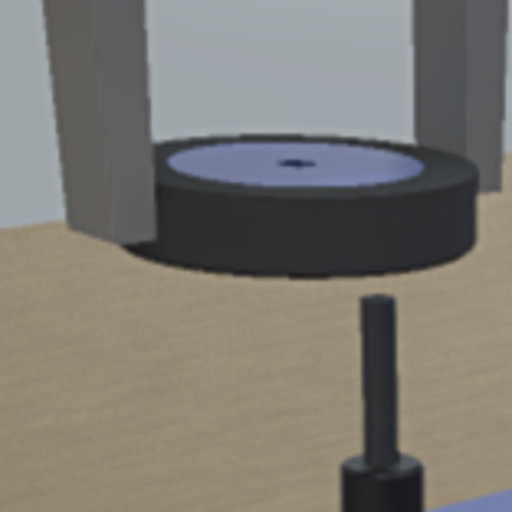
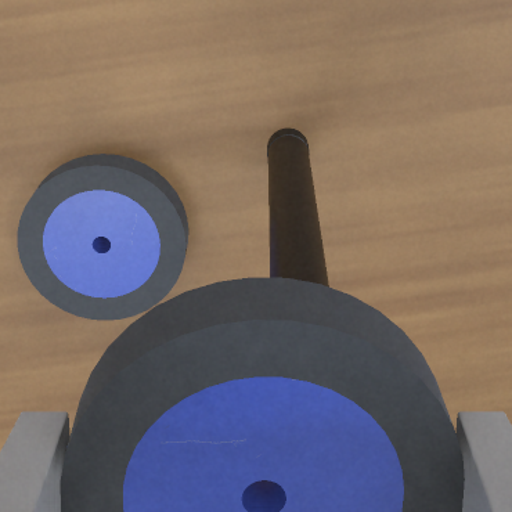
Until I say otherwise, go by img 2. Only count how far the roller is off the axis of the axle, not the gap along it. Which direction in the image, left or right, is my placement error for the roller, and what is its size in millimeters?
Left, 6 mm

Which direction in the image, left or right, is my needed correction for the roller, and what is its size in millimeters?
Right, 6 mm

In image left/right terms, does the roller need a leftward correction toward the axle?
No

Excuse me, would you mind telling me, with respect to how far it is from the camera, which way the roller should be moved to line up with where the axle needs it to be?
Farther from the camera

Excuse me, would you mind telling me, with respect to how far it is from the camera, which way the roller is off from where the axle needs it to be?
Too near the camera

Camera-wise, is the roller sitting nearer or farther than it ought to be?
nearer

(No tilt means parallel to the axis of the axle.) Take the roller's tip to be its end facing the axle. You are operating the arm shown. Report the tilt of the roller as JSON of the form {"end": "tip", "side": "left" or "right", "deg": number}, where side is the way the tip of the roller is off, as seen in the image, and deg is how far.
{"end": "tip", "side": "left", "deg": 2}

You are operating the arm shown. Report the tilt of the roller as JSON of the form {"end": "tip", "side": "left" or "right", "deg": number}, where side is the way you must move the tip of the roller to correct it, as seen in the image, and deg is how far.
{"end": "tip", "side": "right", "deg": 2}
